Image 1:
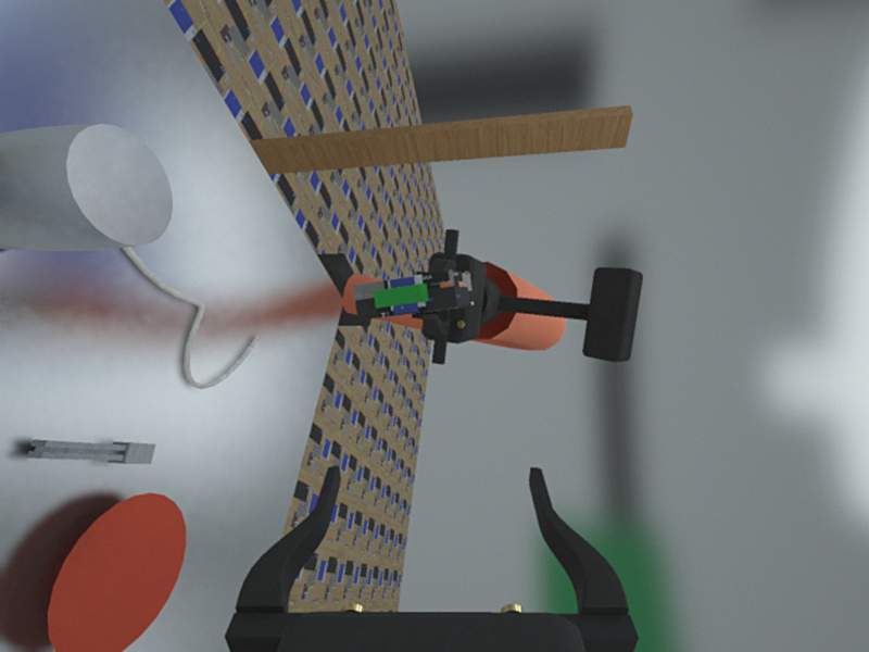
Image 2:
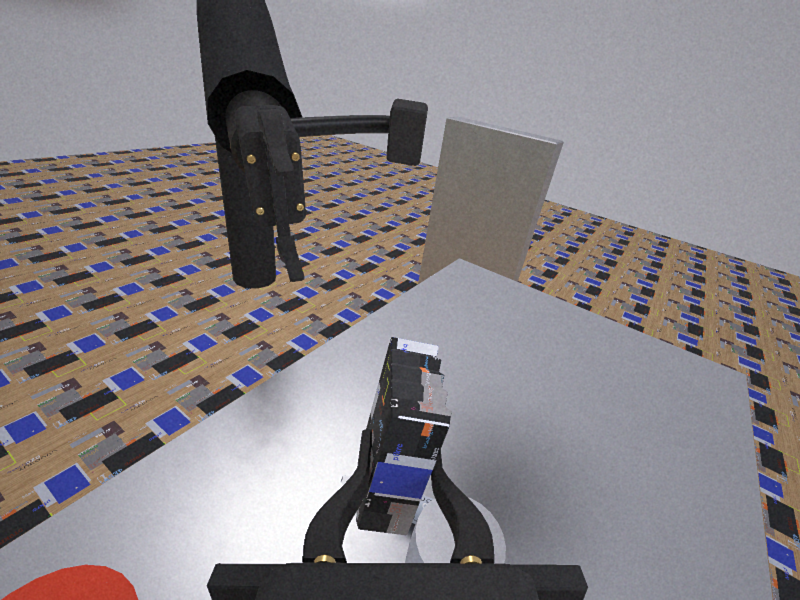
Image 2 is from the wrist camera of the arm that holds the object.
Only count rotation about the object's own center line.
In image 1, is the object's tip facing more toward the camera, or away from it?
toward
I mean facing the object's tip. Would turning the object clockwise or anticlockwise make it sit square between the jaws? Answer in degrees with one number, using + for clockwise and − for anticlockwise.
+13
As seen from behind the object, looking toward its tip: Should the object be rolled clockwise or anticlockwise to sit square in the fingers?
anticlockwise
